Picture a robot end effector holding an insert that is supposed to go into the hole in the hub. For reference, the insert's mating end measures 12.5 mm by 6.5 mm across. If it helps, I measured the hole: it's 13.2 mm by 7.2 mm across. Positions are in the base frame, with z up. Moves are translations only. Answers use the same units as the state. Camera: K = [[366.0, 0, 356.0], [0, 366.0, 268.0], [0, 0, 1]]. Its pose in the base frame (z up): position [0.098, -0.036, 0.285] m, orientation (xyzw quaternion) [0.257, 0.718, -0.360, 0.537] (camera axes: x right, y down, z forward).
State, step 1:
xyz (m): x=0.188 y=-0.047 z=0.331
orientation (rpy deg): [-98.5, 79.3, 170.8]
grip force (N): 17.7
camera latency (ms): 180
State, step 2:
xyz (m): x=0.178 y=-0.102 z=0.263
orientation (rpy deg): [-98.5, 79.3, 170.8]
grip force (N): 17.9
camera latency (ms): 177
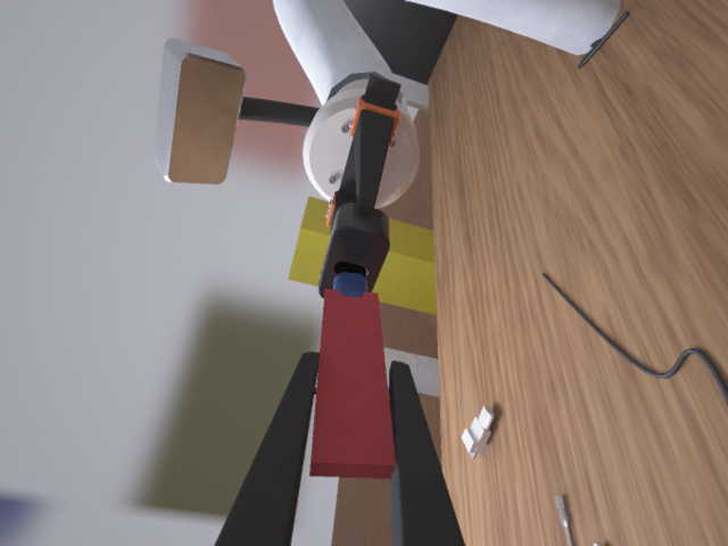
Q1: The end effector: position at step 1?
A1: x=0.188 y=-0.047 z=0.331
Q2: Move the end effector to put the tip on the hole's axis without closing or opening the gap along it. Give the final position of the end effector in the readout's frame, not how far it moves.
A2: x=0.180 y=-0.102 z=0.263
